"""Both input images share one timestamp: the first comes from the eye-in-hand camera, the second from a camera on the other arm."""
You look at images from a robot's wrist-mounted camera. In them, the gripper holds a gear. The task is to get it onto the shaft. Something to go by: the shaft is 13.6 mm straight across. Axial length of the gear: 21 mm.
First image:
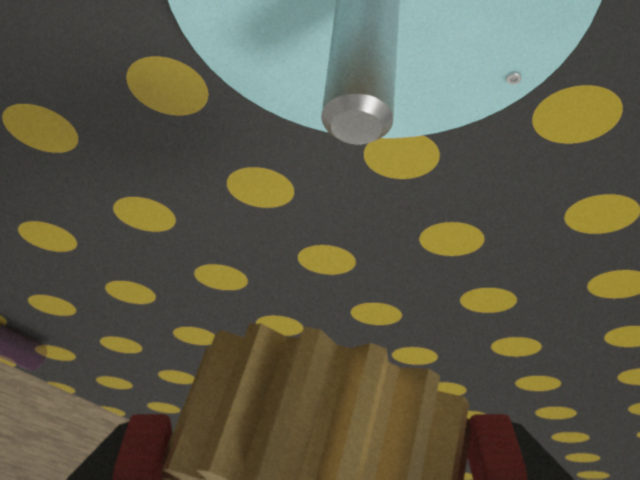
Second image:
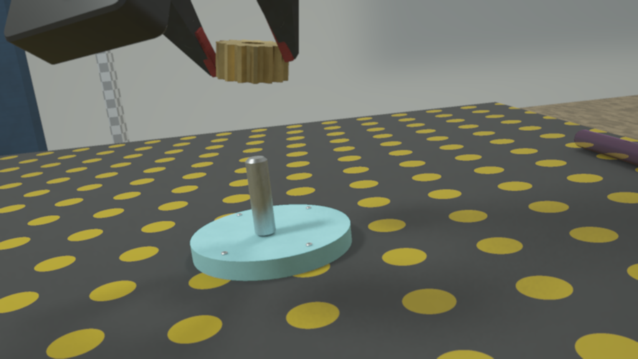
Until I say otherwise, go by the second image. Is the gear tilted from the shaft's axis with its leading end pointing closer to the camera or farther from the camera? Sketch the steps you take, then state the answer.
If it were straight, the gear would be seen about 87° from end-on
It's seen about 82° from end-on
Its back end leans 87 - 82 = 5° closer to the camera, so its leading end points farther from the camera
Answer: Farther

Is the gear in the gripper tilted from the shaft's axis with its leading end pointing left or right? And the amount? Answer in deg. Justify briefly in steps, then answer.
Leading end at [252, 78]
20 mm back along its center line: [253, 44]
If it were straight, that would be at [248, 44]
The difference has a component of 4.6 px right
At about 1.68 px/mm, that's 4.6 / 1.68 = 2.7 mm
Its back end leans asin(2.7 / 20) = 8° that way, so its leading end points left
Answer: Left, 8 degrees

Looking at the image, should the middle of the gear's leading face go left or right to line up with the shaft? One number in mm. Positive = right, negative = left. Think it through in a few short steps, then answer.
Leading end at [252, 78], shaft at [255, 157]
Gap along the axis ≈ 47.2 mm
Pushed straight on, it lands at [262, 154]
Its miss has a component of 7.2 px right
Scale that way ≈ 1.62 px/mm
Offset = 7.2 / 1.62 = 4.4 mm
Answer: -4.4

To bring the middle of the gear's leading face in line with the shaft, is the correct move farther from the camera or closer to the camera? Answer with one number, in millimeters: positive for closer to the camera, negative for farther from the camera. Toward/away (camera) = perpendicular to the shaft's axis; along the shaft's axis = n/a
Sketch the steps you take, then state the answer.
The second image: leading end at [252, 78], shaft at [255, 157]
The first image: leading end at [335, 389], shaft at [356, 127]
Let g be the gap along the axis, d the offset away from the second image's camera, and s the offset to the right in the second image
s ≈ 4.5 mm
In the second image it looks 47.9 mm out along the axis: 0.98 g + 0.19 d = 47.9
In the first image it looks 0.5 mm across the axis (right is positive): 0.53 d - 0.85 s = 0.5
Solving: g = 47.3 mm, d = 8.2 mm
Answer: 8.2
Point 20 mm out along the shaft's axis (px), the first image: [348, 217]
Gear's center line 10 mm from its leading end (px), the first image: [319, 450]
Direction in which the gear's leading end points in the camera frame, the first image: [0.26, -0.82, 0.51]
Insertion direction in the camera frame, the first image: [0.10, -0.85, 0.52]
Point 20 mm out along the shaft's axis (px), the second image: [251, 125]
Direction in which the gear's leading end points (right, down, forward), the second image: [-0.05, 0.94, 0.33]
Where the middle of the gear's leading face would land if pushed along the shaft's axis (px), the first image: [356, 159]

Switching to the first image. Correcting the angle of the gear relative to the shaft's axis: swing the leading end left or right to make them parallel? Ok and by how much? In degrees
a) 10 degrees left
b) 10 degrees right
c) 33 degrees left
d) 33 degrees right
a
